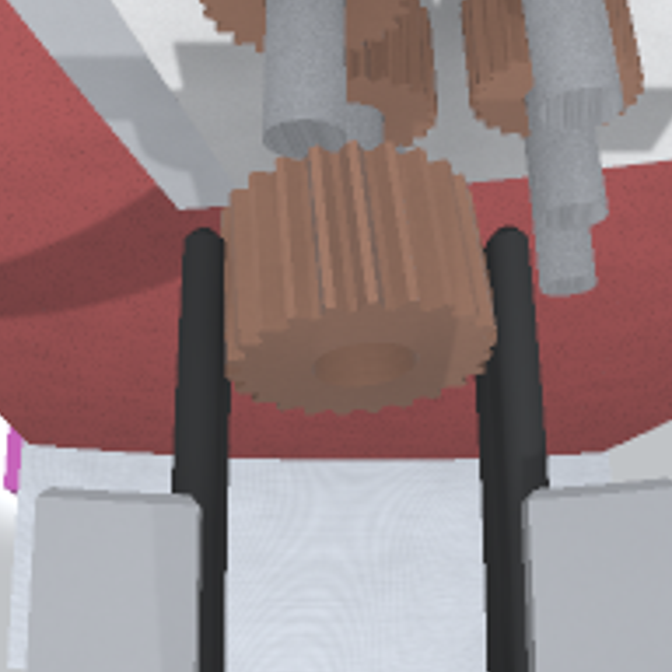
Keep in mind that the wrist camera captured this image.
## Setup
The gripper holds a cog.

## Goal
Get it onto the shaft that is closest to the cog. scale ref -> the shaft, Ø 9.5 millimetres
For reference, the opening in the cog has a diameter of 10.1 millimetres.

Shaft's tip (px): (304, 140)
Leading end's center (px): (346, 216)
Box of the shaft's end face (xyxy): [262, 119, 347, 158]
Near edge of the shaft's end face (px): (303, 119)
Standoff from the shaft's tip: 10.9 mm
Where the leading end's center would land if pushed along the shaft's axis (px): (345, 123)
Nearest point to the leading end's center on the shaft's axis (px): (304, 230)

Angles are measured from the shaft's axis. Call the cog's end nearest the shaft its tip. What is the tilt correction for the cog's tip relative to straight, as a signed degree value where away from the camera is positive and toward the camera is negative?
-10°

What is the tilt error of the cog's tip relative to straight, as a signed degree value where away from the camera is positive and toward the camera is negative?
+10°

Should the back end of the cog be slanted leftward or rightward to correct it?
It should be slanted leftward.

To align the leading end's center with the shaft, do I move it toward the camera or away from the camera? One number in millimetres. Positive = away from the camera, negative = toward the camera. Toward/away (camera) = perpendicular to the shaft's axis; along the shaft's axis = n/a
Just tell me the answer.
3.7

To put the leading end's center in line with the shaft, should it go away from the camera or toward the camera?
Away
